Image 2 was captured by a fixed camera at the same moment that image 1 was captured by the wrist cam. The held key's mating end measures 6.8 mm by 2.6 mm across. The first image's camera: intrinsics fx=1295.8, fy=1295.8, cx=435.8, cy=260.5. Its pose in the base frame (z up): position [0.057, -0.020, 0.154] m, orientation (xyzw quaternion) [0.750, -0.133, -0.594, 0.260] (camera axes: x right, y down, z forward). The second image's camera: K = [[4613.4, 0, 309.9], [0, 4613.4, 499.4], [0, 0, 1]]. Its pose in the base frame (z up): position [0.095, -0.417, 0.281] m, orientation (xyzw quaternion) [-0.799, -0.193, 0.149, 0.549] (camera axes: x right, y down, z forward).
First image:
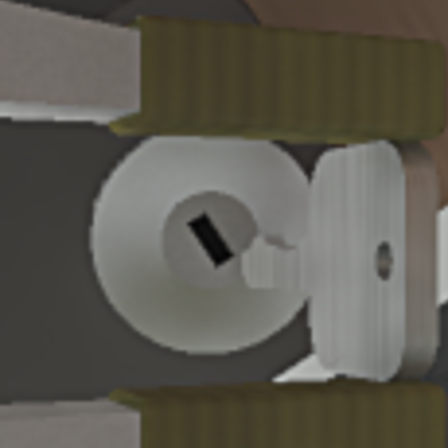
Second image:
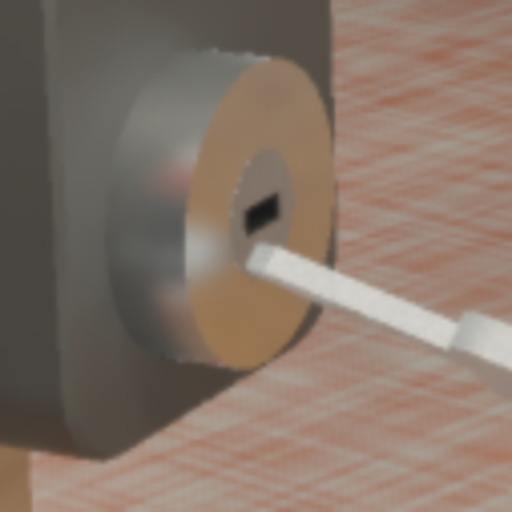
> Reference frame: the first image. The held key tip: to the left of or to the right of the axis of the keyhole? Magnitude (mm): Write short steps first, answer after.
Tip at [250, 261], keyhole at [210, 240]
Gap along the axis ≈ 1.9 mm
Pushed straight in, it lands at [248, 259]
Its miss has a component of 37.4 px to the right
Scale that way ≈ 7.61 px/mm
Offset = 37.4 / 7.61 = 4.9 mm
=> 4.9 mm right

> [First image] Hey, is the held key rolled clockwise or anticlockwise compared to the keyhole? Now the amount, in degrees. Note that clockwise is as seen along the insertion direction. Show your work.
Across its tip, its midline runs from [250, 268] to [250, 253]
Matched to the keyhole, that would run from [254, 267] to [246, 254]
So it's rolled about 34° clockwise
=> 34° clockwise

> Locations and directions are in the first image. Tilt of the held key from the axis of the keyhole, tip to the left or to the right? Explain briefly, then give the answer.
Tip at [250, 261]
30 mm back along its center line: [342, 261]
If it were straight, that would be at [284, 290]
The difference has a component of 60.2 px to the right
At about 8.98 px/mm, that's 60.2 / 8.98 = 6.7 mm
Its back end leans asin(6.7 / 30) = 13° that way, so its tip points to the left
=> Left

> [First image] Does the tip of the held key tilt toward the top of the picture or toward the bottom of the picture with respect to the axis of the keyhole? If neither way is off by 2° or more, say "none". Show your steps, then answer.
Tip at [250, 261]
30 mm back along its center line: [342, 261]
If it were straight, that would be at [284, 290]
The difference has a component of 26.8 px toward the top of the picture
At about 9.0 px/mm, that's 26.8 / 9.0 = 3.0 mm
Its back end leans asin(3.0 / 30) = 6° that way, so its tip points toward the bottom of the picture
=> Down

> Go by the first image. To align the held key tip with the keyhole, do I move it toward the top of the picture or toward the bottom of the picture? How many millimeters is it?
2.7 mm up

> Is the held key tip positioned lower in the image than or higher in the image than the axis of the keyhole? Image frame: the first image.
Lower
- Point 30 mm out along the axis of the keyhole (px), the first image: [236, 265]
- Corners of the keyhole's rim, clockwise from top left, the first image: [186, 223], [205, 211], [234, 256], [216, 268]
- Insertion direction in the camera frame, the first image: [-0.26, -0.11, 0.96]
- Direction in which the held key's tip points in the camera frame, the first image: [-0.47, 0.00, 0.88]
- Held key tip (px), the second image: [255, 257]
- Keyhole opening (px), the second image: [261, 214]
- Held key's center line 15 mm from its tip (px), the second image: [387, 314]
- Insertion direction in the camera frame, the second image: [-0.88, -0.15, 0.45]
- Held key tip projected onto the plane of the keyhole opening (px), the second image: [238, 255]
